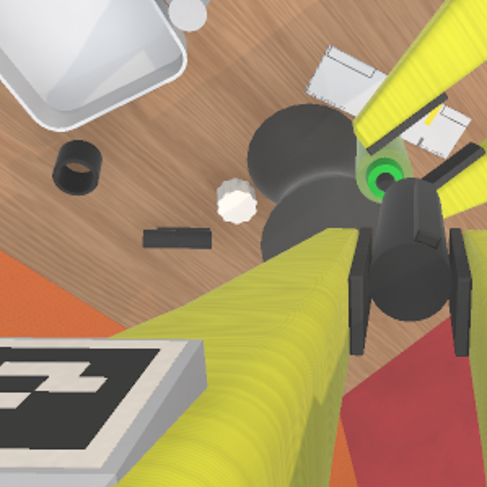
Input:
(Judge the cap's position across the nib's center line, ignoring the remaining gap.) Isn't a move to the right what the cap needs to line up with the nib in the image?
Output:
No
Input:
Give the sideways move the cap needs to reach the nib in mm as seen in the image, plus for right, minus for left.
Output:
-5.5 mm
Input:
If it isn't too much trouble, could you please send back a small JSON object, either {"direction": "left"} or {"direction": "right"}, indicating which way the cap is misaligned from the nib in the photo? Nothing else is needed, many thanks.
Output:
{"direction": "right"}
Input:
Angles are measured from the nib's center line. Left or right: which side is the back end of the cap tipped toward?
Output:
Left
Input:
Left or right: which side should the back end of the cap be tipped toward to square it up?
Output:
Right
